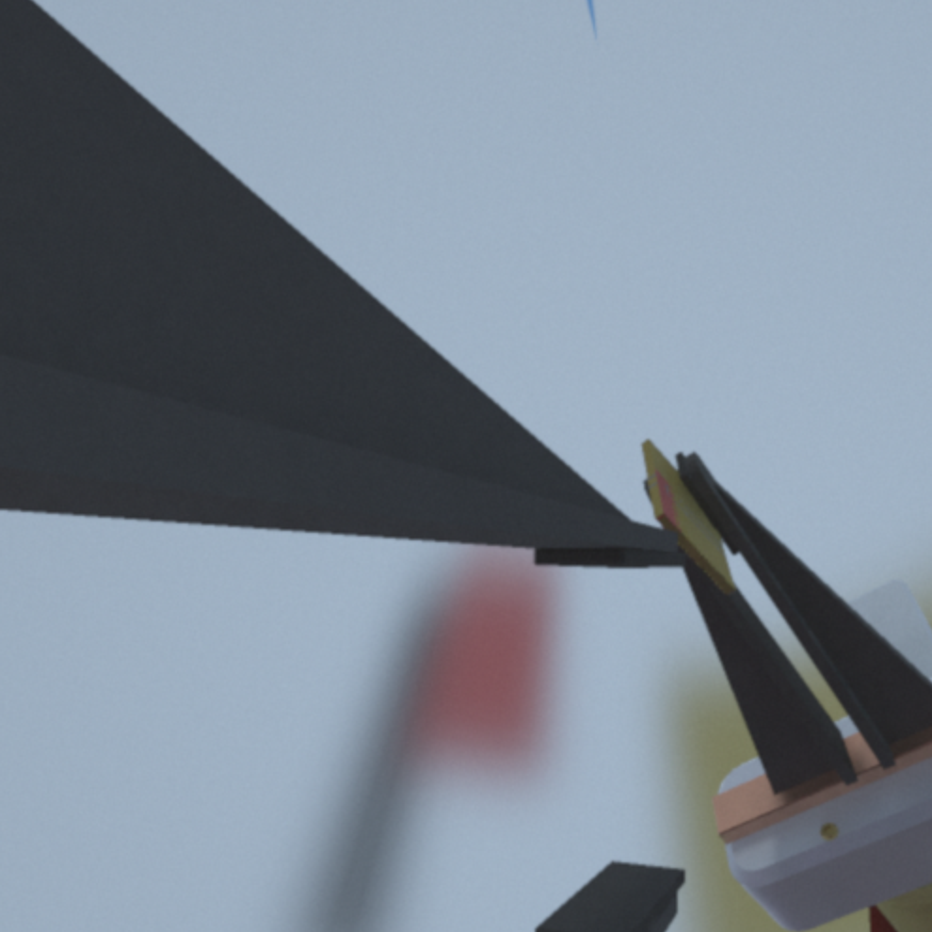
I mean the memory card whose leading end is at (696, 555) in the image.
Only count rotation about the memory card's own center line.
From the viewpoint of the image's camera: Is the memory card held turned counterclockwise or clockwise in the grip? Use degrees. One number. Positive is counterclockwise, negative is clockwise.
7
